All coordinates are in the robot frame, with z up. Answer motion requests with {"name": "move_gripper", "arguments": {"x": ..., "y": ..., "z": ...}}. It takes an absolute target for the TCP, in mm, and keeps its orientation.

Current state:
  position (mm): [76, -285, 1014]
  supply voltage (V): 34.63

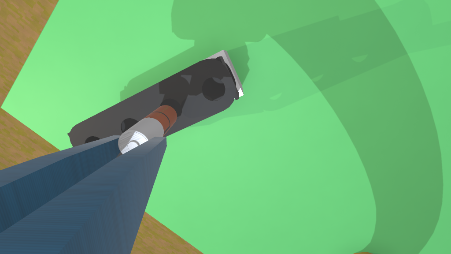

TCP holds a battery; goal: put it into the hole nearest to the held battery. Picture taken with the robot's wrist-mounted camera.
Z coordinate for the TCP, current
1014 mm
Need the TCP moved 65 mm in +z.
{"name": "move_gripper", "arguments": {"x": 76, "y": -285, "z": 1079}}
